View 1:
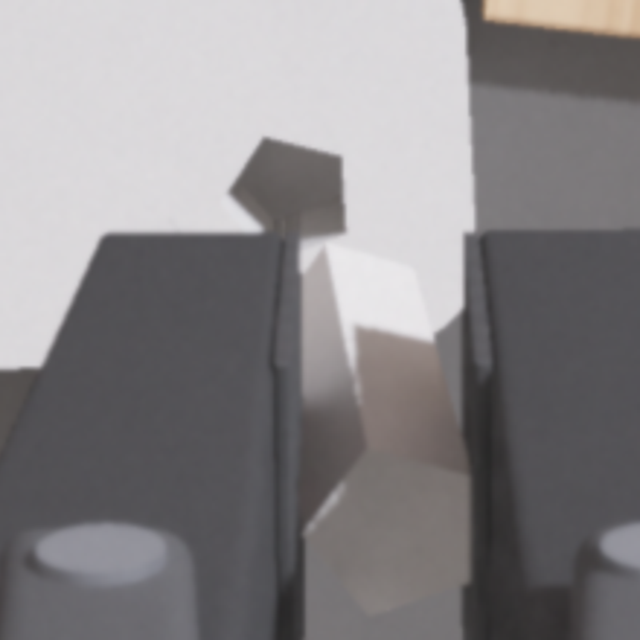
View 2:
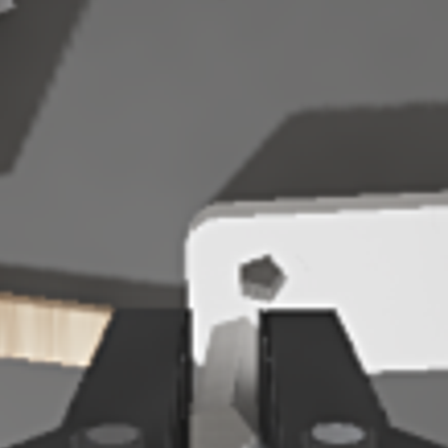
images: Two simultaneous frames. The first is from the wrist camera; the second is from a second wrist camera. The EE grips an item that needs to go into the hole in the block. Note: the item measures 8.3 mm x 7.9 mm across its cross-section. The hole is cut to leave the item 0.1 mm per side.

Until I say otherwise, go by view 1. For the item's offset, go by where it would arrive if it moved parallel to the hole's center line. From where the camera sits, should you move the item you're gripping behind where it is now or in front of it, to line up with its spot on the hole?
Behind
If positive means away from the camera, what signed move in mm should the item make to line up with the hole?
+1.3 mm
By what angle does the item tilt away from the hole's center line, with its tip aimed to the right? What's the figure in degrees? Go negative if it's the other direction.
-3
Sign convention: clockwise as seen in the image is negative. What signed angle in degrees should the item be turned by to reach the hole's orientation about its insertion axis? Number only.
3
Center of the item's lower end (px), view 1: [350, 312]
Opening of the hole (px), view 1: [288, 198]
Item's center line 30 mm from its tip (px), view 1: [390, 497]
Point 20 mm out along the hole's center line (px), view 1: [287, 288]
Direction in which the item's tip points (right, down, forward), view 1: [-0.06, -0.25, 0.97]
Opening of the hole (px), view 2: [261, 279]
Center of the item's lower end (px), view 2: [237, 342]
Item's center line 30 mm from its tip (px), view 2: [222, 422]
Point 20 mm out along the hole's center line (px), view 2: [262, 314]
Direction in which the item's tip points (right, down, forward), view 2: [0.08, -0.28, 0.96]
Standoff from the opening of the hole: 29.2 mm
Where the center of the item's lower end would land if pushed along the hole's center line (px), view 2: [239, 287]
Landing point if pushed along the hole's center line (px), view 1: [344, 177]
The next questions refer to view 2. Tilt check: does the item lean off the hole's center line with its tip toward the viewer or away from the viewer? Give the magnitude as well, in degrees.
0°
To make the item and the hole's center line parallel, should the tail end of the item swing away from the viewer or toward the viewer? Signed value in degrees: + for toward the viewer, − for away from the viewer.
0
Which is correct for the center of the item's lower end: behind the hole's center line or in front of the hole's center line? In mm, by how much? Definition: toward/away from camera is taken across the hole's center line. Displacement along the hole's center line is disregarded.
Behind, 1.4 mm
